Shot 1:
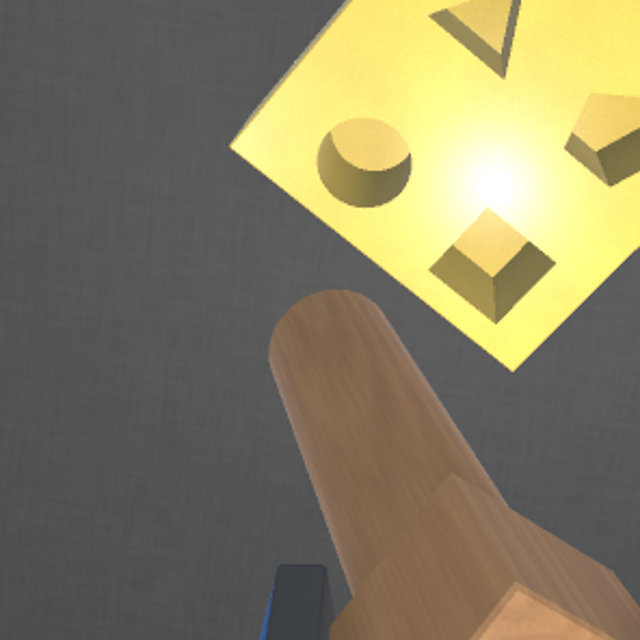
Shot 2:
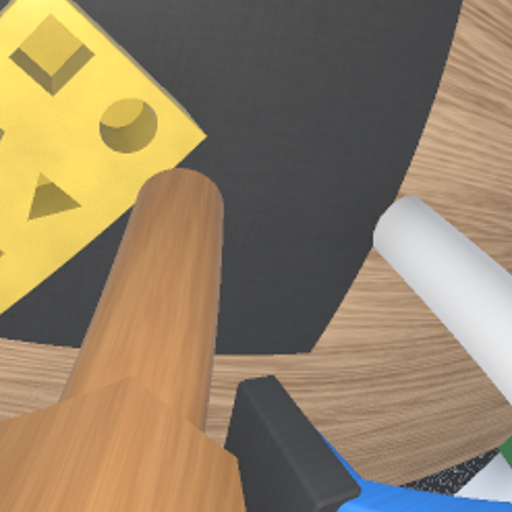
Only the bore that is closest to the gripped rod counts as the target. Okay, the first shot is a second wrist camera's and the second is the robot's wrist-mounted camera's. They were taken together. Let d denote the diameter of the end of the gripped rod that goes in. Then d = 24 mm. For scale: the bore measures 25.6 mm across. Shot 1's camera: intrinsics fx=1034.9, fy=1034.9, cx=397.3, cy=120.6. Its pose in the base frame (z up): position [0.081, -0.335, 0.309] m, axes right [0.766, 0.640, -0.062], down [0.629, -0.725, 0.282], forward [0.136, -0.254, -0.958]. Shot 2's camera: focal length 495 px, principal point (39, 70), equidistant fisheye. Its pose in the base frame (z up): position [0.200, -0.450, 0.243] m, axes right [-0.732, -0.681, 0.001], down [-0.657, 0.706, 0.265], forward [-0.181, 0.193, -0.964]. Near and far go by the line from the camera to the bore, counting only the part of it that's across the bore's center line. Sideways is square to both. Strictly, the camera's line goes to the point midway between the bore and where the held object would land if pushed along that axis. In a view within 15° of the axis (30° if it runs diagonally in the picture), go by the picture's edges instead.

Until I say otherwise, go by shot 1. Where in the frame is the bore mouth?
(364, 163)
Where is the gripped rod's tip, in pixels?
(330, 347)
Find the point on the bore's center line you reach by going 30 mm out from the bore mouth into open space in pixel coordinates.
(352, 203)
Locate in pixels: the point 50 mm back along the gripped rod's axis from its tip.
(404, 495)
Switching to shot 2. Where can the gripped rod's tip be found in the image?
(179, 207)
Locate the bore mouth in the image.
(128, 126)
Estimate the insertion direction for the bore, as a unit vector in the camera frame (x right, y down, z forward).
[0.00, -0.26, 0.96]
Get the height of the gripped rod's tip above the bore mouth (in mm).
83.2 mm
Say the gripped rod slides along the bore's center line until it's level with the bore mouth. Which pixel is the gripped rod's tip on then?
(128, 105)
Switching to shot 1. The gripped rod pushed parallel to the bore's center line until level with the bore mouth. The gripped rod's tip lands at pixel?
(368, 196)
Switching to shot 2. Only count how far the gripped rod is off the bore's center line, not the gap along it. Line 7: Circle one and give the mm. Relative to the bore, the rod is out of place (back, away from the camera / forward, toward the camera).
Forward, toward the camera, 8.6 mm
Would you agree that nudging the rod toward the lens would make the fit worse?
Yes
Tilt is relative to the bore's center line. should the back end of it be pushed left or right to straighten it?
right
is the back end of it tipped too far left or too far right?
left
